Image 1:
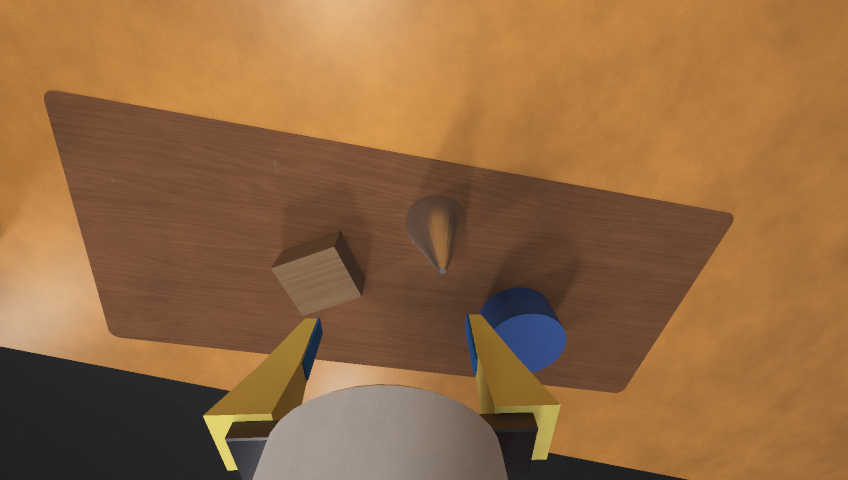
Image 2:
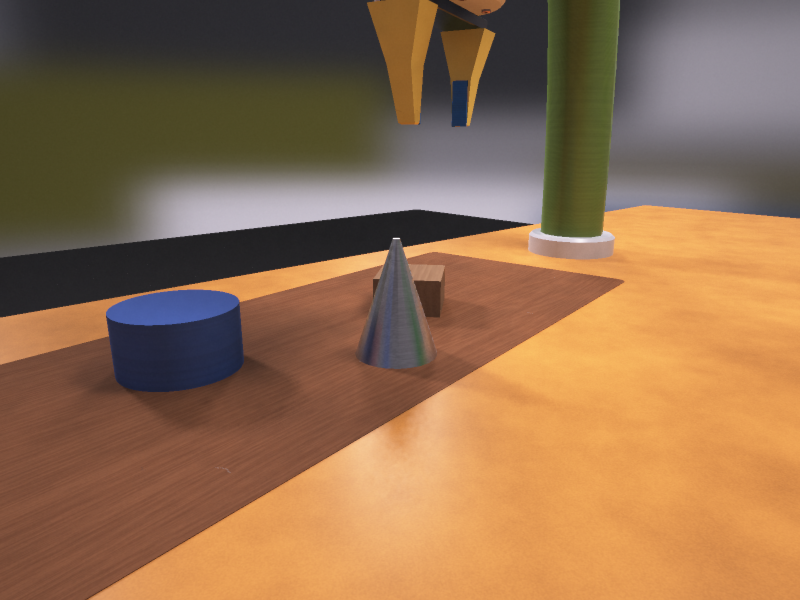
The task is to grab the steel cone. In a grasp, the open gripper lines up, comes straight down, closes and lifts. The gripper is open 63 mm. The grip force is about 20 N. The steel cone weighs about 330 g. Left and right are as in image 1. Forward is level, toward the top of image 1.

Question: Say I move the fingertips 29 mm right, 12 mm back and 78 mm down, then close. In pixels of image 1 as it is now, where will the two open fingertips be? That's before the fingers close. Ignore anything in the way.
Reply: (396, 256) and (493, 254)

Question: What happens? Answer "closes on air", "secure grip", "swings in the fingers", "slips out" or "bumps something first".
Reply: secure grip

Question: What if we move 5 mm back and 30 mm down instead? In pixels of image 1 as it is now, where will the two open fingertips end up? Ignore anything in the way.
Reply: (335, 293) and (457, 290)

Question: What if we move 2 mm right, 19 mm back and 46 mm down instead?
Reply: (347, 296) and (457, 294)

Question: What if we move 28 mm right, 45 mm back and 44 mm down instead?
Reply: (394, 332) and (498, 330)

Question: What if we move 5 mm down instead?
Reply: (324, 317) and (464, 314)

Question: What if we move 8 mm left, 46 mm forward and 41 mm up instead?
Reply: (235, 295) and (464, 290)

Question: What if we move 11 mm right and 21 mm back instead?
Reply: (352, 360) and (487, 356)

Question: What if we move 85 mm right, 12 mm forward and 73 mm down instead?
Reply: (487, 225) and (590, 223)
